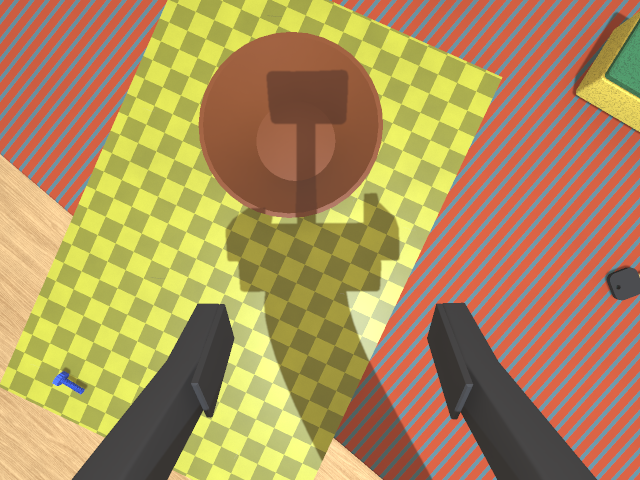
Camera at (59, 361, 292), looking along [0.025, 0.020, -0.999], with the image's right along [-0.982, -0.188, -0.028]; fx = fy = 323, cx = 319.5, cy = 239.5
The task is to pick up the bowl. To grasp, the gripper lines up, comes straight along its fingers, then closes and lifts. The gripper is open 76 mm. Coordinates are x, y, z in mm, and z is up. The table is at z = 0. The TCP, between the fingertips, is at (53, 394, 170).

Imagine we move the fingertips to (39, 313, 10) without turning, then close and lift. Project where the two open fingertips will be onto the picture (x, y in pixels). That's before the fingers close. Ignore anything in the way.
(319, 184) and (407, 183)

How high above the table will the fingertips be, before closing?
10 mm

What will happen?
A finger hits the bowl on the way in.
